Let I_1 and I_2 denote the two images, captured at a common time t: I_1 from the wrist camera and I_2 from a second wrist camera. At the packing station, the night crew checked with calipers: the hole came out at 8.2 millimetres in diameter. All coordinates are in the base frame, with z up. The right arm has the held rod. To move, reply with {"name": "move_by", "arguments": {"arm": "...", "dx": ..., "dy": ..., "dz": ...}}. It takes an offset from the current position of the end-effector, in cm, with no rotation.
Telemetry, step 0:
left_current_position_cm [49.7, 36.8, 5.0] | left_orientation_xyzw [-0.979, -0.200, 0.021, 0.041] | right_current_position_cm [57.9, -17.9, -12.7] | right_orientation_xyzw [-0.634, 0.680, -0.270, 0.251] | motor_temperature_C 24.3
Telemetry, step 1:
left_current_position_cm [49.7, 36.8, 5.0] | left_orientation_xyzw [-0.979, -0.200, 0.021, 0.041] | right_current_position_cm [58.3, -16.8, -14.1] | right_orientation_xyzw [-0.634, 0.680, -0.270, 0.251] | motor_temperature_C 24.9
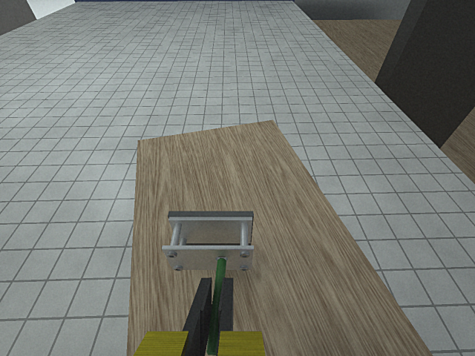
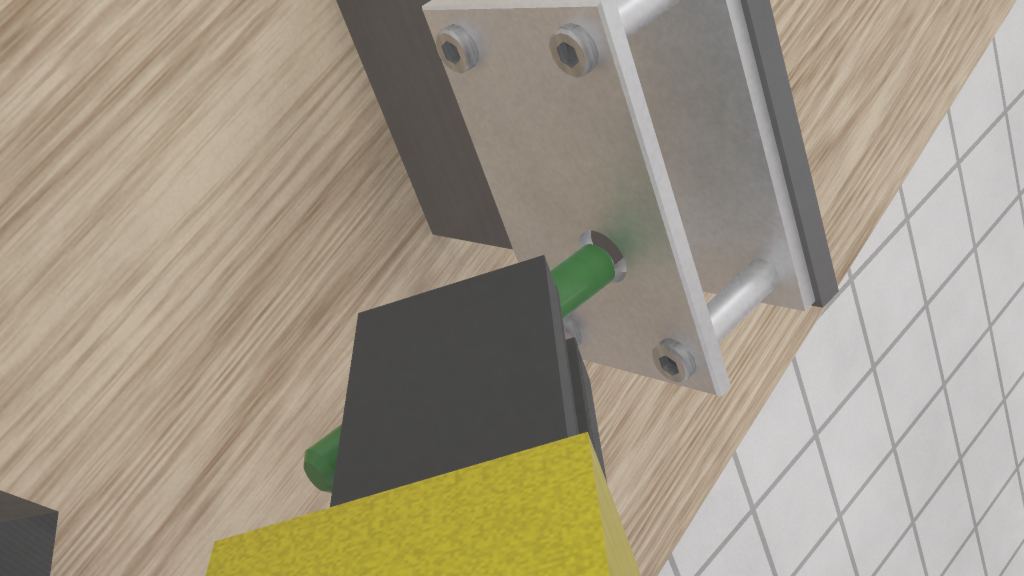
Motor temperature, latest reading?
24.9 C
